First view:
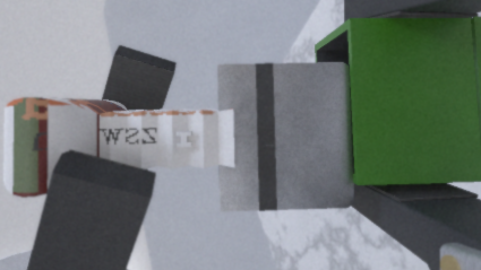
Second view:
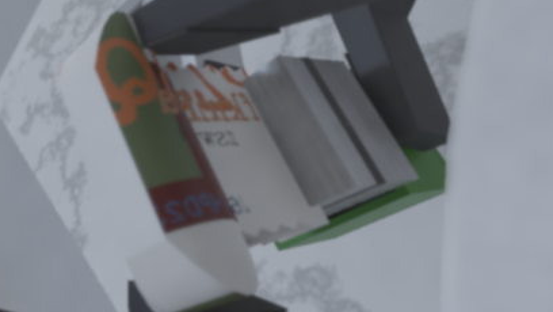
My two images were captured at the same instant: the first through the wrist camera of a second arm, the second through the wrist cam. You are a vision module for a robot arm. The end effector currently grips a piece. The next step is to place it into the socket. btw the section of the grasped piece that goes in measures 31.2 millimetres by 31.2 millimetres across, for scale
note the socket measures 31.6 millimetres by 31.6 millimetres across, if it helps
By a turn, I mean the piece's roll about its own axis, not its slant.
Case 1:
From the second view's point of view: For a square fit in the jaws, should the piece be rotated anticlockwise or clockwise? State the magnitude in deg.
28° clockwise
